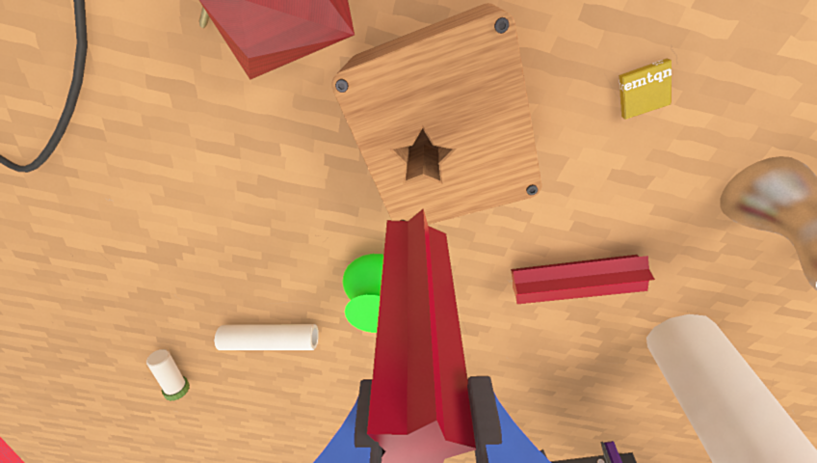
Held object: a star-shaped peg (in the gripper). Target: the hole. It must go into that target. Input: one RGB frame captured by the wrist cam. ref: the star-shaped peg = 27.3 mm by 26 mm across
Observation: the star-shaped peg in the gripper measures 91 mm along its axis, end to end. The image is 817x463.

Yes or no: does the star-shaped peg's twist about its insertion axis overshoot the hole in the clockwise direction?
Yes
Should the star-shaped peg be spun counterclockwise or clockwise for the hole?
Counterclockwise
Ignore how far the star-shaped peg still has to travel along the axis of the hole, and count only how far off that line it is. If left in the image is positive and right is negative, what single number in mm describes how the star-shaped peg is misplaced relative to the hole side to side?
+1.8 mm
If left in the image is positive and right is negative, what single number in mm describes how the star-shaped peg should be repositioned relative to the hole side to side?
-1.8 mm
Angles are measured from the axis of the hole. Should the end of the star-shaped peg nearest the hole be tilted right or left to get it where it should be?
right
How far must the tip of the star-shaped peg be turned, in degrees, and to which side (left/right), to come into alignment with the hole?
3 degrees, right
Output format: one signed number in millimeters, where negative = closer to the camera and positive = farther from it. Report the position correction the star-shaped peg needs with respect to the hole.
-17.4
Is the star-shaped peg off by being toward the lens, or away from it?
Away from the lens, 17.4 mm.
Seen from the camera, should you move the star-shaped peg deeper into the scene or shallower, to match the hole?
Shallower
